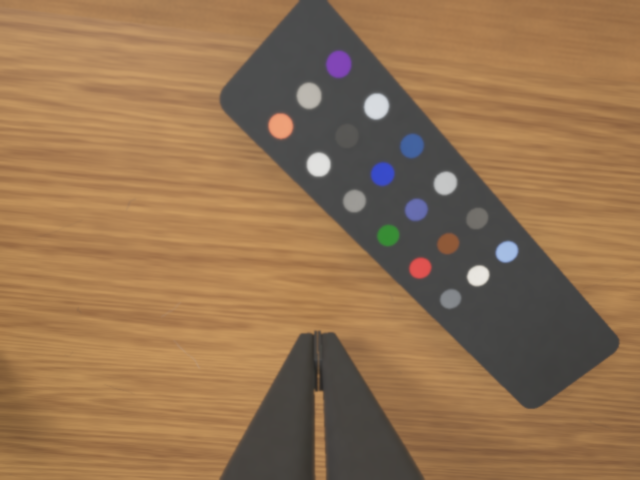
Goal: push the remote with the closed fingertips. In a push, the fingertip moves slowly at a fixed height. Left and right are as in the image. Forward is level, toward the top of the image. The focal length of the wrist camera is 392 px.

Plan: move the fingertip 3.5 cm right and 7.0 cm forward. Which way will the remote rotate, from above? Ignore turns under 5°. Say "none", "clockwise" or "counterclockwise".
clockwise
